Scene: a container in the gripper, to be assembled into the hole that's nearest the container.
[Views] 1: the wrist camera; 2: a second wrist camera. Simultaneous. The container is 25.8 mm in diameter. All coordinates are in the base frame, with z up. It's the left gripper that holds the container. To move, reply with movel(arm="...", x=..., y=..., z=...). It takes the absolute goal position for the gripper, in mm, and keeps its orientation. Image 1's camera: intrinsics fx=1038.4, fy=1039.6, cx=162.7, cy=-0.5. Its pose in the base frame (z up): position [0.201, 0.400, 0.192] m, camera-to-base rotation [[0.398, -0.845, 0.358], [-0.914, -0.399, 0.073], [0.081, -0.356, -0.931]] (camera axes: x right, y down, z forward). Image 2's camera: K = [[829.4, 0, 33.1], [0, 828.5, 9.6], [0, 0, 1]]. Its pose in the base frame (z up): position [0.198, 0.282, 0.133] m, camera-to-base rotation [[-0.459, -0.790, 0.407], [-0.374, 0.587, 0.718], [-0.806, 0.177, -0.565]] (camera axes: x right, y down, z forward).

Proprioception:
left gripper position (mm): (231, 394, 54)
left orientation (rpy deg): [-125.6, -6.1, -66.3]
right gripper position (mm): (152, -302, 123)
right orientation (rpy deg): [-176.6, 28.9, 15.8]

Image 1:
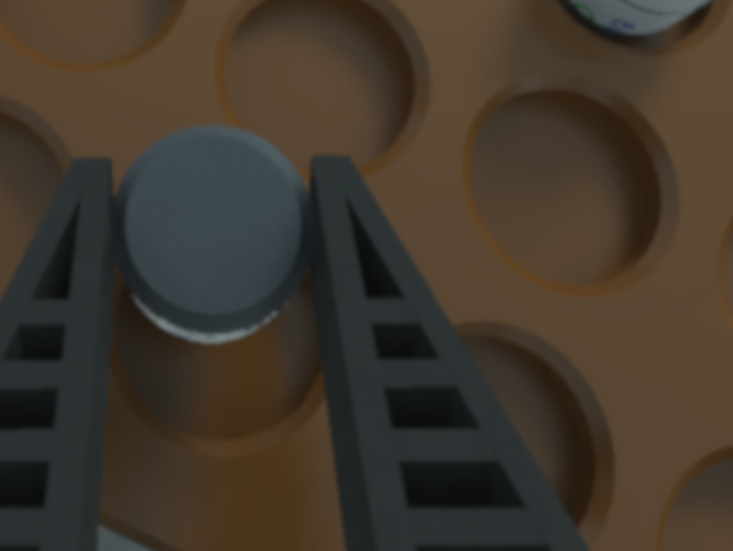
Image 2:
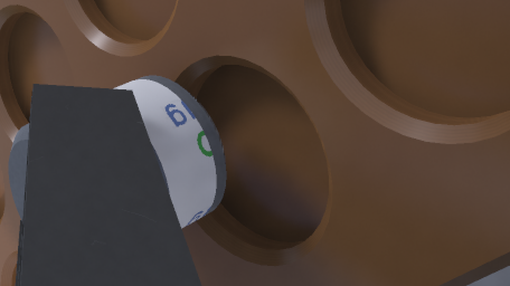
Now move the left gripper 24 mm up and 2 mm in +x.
movel(arm="left", x=233, y=394, z=78)

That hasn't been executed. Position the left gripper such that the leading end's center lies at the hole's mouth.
movel(arm="left", x=223, y=388, z=51)
